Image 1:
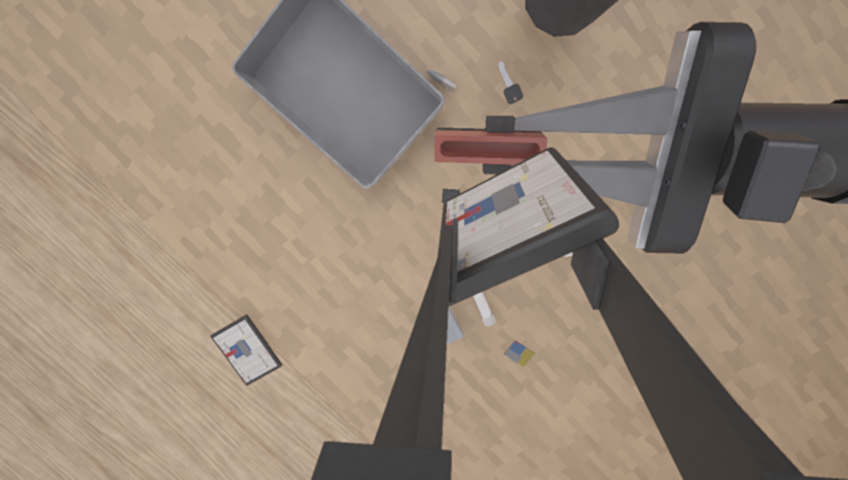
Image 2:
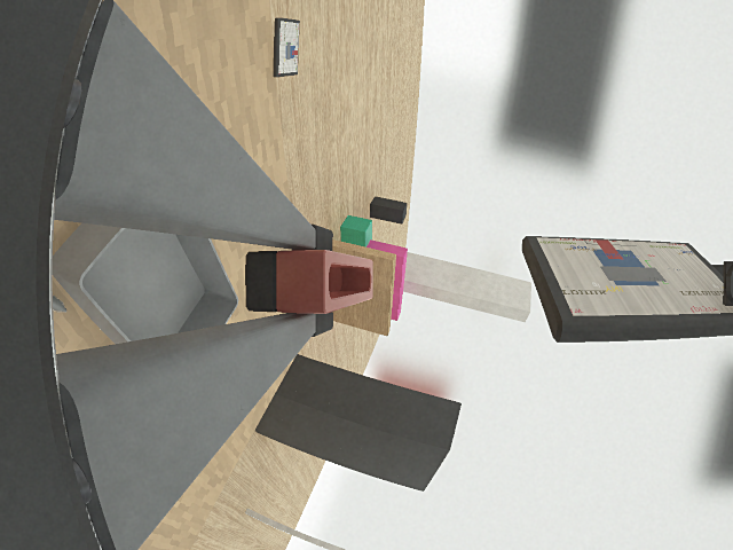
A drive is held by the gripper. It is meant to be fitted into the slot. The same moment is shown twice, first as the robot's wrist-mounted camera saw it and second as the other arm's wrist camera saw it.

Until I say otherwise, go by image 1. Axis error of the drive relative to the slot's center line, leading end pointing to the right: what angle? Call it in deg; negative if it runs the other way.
0.4
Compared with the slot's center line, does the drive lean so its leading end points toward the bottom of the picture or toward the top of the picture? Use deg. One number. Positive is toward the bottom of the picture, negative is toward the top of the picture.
0.9
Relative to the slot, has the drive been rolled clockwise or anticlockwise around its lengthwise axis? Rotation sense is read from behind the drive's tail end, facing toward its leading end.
anticlockwise
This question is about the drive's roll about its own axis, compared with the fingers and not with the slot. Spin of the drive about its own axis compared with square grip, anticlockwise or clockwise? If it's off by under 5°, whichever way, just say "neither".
anticlockwise
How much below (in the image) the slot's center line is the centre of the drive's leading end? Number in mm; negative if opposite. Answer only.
0.0
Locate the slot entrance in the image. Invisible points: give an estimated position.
(489, 150)
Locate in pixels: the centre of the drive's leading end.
(498, 181)
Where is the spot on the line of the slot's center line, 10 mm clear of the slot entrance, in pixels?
(491, 154)
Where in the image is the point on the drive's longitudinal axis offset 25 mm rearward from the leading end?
(503, 199)
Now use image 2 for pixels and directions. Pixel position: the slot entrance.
(354, 280)
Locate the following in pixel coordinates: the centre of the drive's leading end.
(536, 280)
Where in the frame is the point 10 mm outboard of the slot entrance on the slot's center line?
(383, 280)
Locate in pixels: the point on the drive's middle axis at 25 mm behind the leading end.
(602, 281)
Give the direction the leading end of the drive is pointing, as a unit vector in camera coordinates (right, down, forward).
[-0.98, -0.02, 0.19]
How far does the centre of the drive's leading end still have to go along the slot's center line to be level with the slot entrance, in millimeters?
62.4 mm
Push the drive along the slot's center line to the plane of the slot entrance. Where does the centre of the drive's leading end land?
(354, 280)
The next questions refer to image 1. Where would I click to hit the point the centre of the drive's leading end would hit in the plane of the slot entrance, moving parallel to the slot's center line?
(489, 150)
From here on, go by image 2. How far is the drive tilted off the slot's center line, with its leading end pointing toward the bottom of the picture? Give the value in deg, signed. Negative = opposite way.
-0.9
